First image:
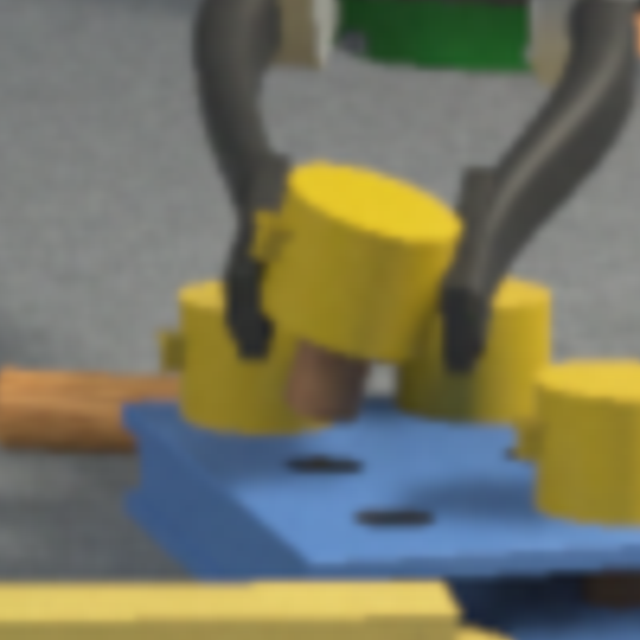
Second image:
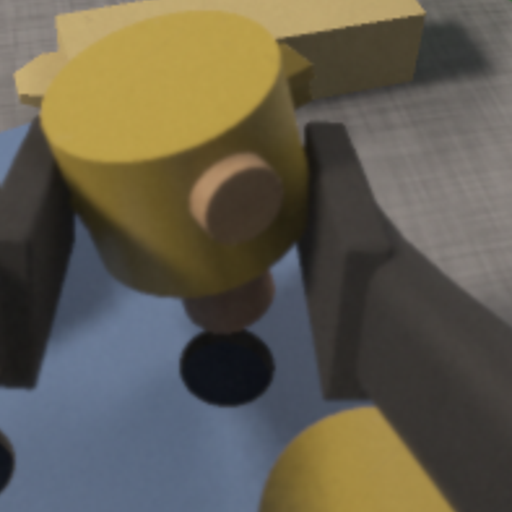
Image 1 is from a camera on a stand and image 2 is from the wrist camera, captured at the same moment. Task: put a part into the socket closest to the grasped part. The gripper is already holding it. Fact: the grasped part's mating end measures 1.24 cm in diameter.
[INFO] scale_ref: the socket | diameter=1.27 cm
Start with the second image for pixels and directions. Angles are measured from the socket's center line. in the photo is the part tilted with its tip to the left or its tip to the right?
right
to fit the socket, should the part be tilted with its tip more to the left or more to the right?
left
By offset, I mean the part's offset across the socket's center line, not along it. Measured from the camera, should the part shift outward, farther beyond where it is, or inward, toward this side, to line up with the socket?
Inward
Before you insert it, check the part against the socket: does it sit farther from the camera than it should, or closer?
Farther
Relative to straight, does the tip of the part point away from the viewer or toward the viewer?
toward
